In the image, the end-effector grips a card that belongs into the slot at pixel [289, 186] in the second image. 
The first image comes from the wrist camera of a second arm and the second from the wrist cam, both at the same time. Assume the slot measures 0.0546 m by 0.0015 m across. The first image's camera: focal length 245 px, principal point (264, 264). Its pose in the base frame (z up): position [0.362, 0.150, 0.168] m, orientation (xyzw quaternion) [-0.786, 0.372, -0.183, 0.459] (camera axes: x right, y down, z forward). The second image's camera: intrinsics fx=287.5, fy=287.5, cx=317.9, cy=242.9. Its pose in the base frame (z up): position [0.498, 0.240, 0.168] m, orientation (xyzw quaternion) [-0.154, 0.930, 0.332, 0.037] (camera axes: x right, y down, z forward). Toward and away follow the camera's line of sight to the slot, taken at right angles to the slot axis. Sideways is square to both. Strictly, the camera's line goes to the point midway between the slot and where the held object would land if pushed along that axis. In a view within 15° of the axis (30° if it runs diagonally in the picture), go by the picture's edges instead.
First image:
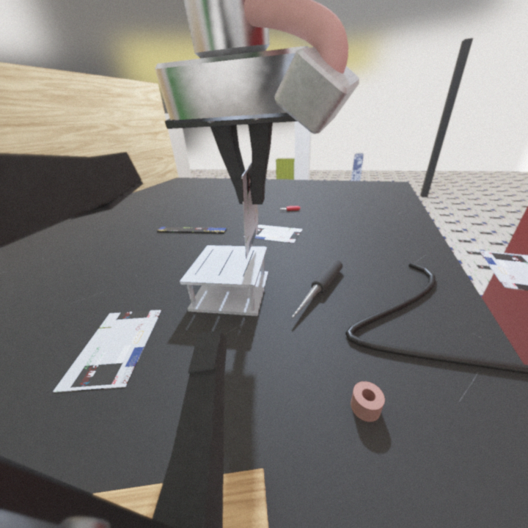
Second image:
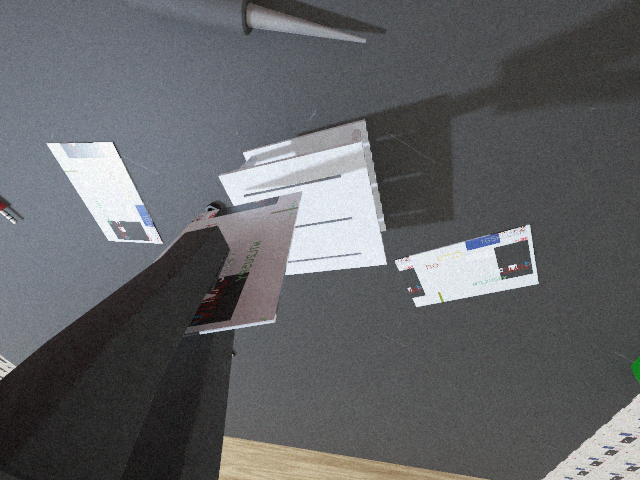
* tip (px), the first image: (252, 243)
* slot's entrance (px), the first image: (248, 262)
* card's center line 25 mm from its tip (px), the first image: (251, 224)
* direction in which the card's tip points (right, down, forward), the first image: [-0.01, 0.74, 0.67]
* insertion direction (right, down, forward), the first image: [0.05, 0.86, 0.51]
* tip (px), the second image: (249, 203)
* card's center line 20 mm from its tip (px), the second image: (239, 220)
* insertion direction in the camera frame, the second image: [0.17, -0.61, 0.78]
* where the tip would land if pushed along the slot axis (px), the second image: (258, 191)
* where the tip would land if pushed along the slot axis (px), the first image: (253, 254)
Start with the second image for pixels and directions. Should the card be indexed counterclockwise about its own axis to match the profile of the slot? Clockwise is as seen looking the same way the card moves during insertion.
yes
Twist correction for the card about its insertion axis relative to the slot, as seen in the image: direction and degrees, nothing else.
counterclockwise 3°
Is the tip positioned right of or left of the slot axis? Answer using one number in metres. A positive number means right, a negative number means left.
-0.0123
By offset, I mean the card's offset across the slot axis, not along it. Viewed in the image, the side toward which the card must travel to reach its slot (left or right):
Right
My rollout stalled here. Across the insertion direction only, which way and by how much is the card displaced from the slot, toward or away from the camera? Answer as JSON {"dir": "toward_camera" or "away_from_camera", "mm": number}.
{"dir": "away_from_camera", "mm": 13.0}
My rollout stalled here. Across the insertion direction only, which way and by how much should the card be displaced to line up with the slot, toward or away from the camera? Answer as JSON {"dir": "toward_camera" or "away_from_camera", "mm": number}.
{"dir": "toward_camera", "mm": 13.0}
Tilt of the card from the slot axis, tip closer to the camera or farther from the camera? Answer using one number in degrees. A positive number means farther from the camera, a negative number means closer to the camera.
12
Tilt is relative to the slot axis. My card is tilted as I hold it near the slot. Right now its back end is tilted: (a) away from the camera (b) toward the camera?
b
